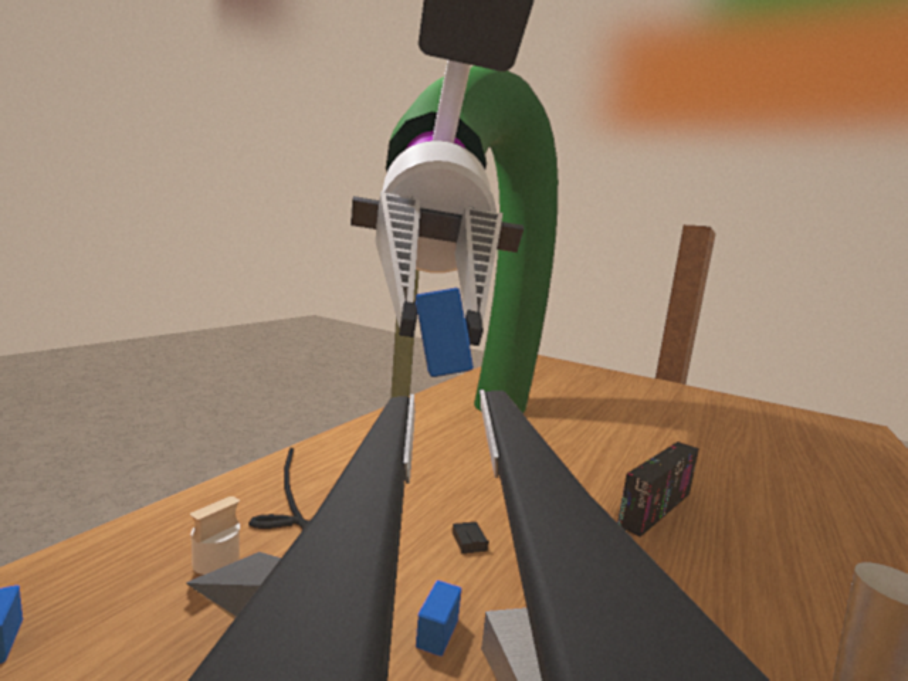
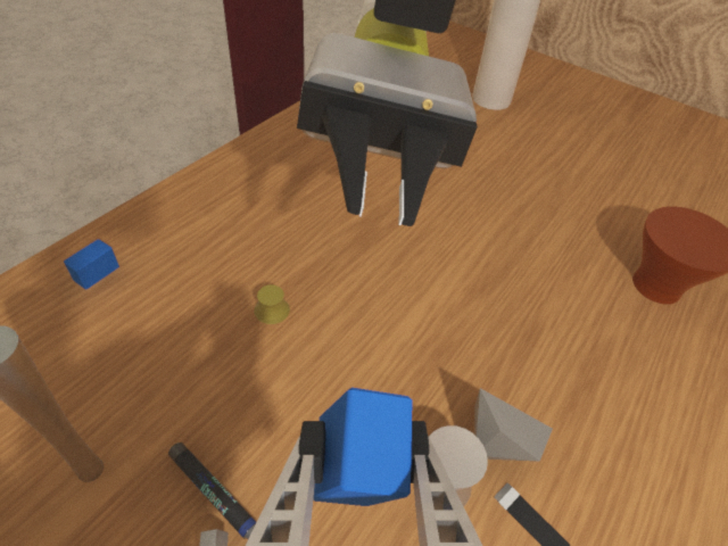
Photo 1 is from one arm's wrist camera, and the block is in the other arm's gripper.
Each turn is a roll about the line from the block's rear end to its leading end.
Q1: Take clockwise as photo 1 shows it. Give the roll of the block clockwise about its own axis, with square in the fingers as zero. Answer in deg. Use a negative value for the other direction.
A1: -18

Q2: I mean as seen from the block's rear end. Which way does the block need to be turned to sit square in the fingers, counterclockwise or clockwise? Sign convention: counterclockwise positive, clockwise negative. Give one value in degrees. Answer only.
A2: 18
